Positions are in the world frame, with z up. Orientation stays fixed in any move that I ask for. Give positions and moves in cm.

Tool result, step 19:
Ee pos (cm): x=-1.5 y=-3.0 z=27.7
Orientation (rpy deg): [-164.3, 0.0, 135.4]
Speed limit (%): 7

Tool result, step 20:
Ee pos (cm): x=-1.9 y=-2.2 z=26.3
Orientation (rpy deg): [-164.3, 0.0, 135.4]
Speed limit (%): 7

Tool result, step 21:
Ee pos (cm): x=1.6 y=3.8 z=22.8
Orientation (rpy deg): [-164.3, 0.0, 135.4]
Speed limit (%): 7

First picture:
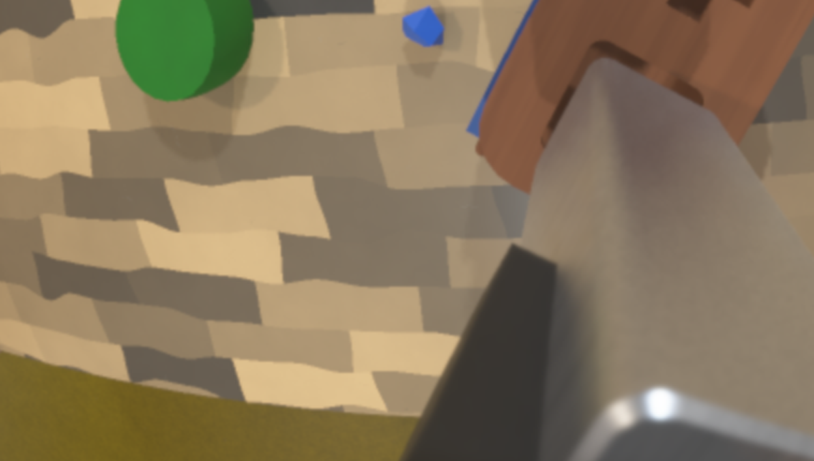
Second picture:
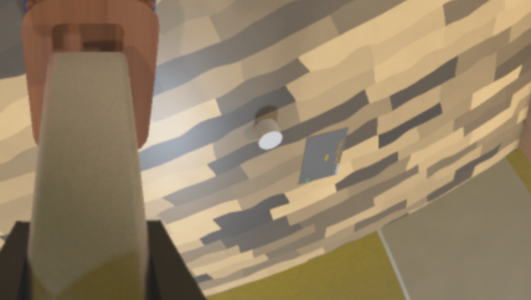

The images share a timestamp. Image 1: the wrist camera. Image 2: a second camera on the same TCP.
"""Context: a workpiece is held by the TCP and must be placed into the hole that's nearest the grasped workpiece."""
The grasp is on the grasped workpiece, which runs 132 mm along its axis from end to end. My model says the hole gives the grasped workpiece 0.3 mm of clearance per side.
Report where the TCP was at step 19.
x=-1.5 y=-3.0 z=27.7

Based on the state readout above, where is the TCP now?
x=1.6 y=3.8 z=22.8

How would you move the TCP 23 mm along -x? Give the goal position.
x=-0.7 y=3.8 z=22.8
